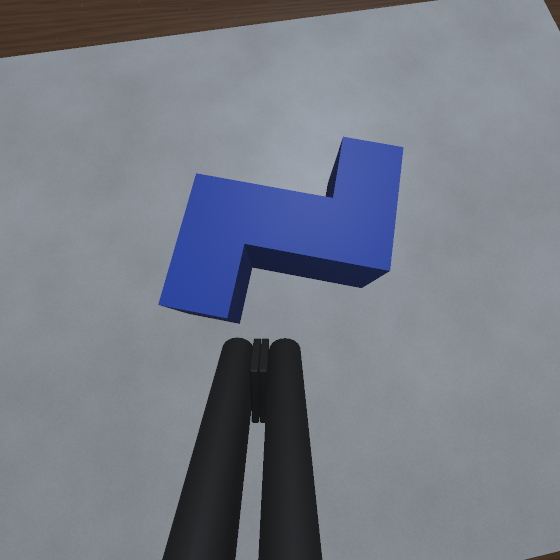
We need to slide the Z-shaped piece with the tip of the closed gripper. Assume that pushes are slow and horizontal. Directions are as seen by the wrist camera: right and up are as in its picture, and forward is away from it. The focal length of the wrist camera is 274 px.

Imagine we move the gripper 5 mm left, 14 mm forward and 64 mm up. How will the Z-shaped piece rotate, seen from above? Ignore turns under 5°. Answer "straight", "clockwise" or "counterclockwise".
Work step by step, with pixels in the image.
The push goes from (261, 363) to (250, 191).
In the image, it goes mostly up.
The center of mass is at (287, 236). Projected to the push's height, it's at (289, 225).
The push's line passes left of the center of mass.
Pushing up, left of the center of mass, turns it clockwise.
Answer: clockwise

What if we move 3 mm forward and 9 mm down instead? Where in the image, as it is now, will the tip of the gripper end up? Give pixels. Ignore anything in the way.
(262, 385)

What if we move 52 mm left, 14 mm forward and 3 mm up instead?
(133, 344)
